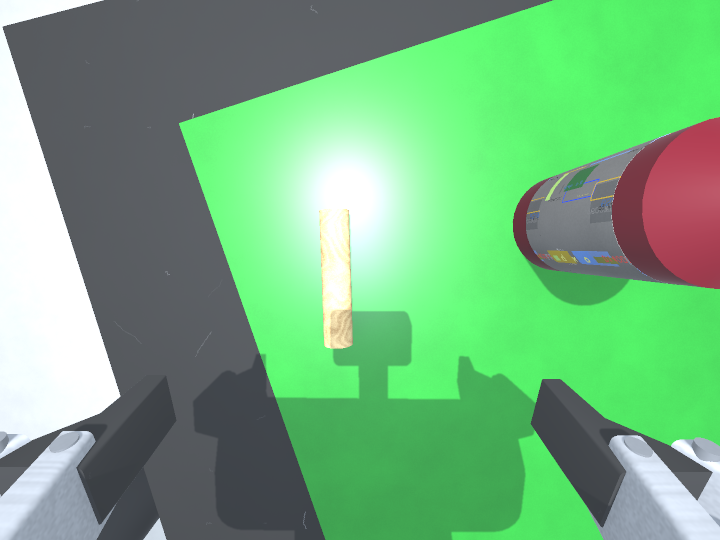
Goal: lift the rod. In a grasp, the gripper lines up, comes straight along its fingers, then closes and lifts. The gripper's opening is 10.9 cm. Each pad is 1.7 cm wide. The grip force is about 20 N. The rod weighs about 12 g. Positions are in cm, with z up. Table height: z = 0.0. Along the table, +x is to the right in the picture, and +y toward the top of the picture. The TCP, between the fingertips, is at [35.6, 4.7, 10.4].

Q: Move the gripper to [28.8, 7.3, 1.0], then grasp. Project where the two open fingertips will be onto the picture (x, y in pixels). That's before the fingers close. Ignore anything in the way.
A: [151, 280] and [333, 283]

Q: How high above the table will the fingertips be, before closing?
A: 1.0 cm

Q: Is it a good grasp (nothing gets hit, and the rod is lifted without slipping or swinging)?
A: No
